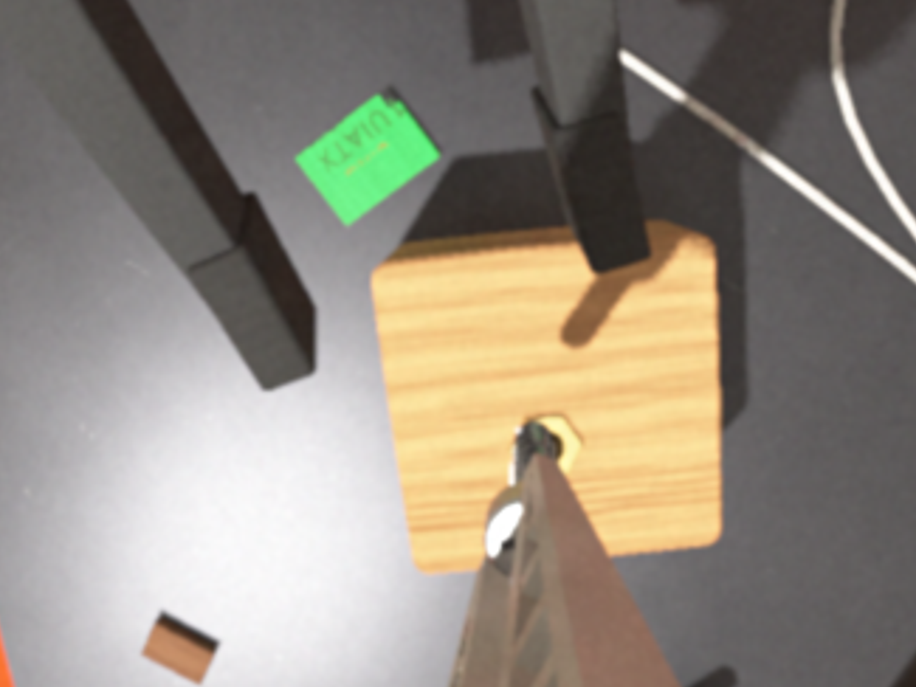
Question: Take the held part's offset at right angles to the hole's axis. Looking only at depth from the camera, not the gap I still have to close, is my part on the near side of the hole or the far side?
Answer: It's on the near side.
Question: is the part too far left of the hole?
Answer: yes
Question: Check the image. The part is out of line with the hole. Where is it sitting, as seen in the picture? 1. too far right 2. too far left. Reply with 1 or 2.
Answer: 2
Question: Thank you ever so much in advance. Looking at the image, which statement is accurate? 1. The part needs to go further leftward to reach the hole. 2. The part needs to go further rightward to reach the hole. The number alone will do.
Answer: 2
